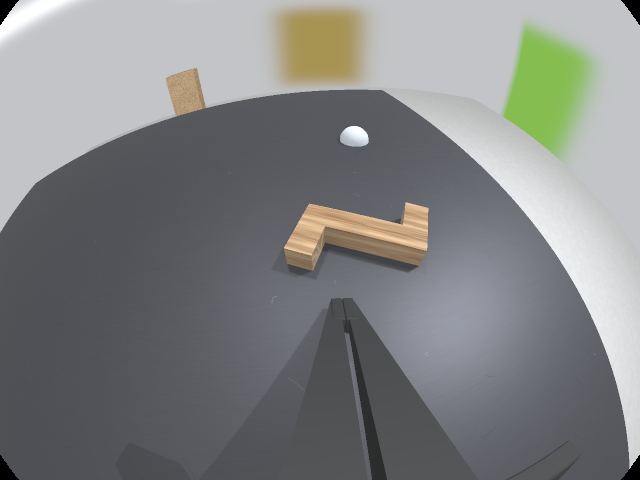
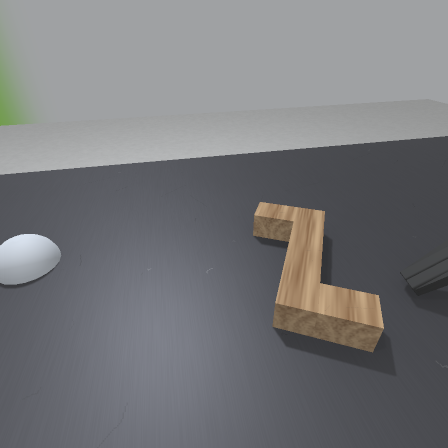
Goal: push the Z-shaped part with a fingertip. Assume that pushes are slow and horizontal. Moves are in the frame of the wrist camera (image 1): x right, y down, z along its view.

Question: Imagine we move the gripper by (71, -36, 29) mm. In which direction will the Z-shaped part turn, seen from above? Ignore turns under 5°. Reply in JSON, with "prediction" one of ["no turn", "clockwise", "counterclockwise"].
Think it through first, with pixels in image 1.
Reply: The push goes from (341, 304) to (429, 245).
In image 1, it goes mostly right.
The center of mass is at (363, 233).
The push's line passes below the center of mass.
Pushing right, below the center of mass, turns it counterclockwise.
Answer: {"prediction": "counterclockwise"}

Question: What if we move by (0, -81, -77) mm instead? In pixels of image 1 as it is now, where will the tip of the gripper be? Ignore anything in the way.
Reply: (363, 108)

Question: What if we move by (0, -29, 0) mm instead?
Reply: (342, 257)

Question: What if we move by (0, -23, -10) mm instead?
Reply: (344, 270)
